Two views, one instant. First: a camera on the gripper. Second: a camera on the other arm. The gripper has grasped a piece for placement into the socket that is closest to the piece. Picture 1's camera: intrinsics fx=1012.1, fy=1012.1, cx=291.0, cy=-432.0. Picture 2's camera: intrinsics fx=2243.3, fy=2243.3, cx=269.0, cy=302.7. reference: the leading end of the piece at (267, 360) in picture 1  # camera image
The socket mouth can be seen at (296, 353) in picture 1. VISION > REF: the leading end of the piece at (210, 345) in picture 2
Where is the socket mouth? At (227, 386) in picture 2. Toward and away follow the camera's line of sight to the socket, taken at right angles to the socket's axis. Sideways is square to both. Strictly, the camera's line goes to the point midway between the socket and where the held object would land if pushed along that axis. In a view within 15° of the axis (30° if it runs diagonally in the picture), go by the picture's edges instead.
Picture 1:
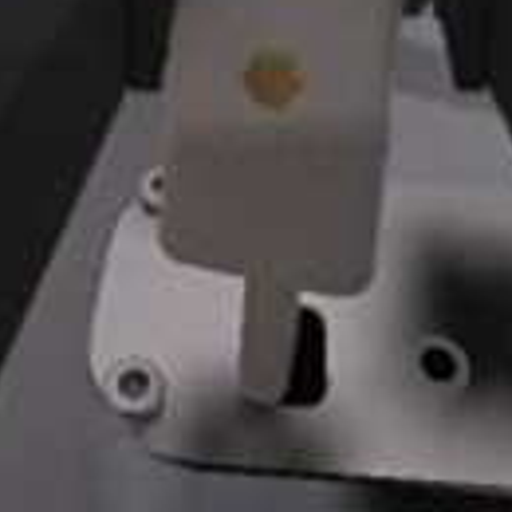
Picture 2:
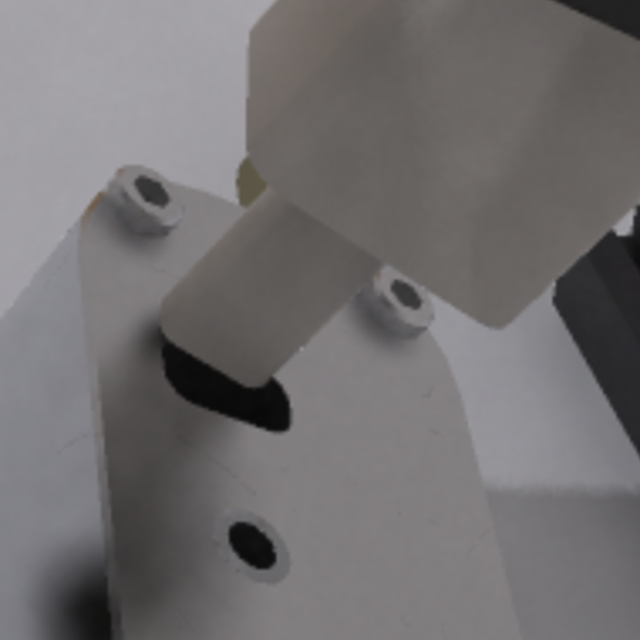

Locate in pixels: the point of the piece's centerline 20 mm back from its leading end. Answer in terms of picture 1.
(282, 174)

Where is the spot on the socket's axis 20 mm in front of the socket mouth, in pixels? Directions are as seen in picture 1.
(316, 182)

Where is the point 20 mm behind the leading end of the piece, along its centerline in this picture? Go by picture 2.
(394, 157)

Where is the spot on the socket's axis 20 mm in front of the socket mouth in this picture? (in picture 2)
(396, 195)

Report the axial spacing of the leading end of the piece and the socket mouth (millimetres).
0

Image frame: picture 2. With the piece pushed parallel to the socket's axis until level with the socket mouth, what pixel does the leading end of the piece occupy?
(207, 349)

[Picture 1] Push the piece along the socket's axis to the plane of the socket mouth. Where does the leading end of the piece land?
(266, 364)

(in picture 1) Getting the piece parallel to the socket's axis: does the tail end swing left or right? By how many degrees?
2° right

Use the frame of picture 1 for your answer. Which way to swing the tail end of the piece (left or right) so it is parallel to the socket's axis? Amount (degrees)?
2° right

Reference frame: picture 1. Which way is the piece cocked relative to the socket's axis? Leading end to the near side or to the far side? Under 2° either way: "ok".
Near side

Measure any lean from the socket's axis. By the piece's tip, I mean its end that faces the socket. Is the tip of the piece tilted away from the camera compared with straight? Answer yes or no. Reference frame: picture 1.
no

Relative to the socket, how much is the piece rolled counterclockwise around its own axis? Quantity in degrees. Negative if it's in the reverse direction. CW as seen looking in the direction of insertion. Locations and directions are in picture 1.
-11

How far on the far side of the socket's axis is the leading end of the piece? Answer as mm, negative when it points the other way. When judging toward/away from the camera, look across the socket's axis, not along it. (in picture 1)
-2

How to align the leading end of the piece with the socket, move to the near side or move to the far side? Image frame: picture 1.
Far side

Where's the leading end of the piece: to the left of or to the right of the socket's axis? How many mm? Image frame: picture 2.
3 mm left

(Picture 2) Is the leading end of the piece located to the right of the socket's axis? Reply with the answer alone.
No
